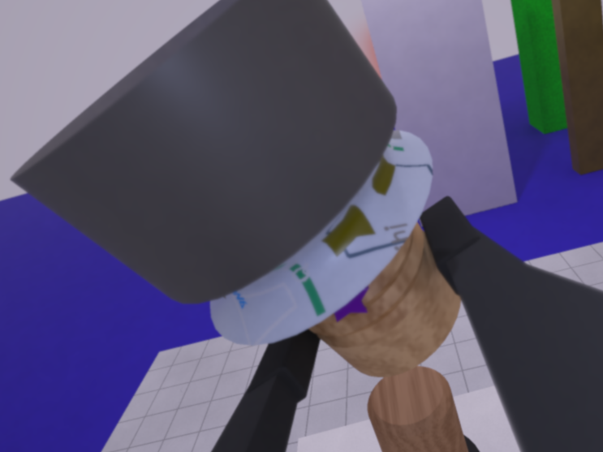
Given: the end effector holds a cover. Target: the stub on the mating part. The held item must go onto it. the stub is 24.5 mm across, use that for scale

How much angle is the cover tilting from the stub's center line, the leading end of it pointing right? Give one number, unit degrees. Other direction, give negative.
20
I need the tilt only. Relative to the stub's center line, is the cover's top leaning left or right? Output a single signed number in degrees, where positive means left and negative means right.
20
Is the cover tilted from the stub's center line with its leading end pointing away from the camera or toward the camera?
away
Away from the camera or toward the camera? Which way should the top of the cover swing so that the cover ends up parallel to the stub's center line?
away
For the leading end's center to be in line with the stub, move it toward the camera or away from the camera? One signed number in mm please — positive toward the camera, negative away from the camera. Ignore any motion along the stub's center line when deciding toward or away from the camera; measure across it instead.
-3.5
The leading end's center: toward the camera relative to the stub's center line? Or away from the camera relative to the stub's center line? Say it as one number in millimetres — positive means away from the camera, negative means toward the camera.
-3.5
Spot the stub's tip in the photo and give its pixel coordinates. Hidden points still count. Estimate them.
(407, 393)
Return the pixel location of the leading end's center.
(399, 311)
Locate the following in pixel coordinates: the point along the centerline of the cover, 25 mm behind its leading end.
(342, 250)
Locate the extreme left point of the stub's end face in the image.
(372, 405)
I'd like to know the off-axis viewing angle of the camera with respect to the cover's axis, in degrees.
47
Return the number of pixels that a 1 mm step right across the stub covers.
3.5
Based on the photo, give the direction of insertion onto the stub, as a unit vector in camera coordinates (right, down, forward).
[0.27, 0.90, 0.36]
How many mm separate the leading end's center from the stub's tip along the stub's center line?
29.8 mm
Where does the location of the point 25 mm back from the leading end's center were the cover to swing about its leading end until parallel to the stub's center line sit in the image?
(373, 225)
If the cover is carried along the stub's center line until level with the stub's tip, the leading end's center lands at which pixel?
(425, 397)
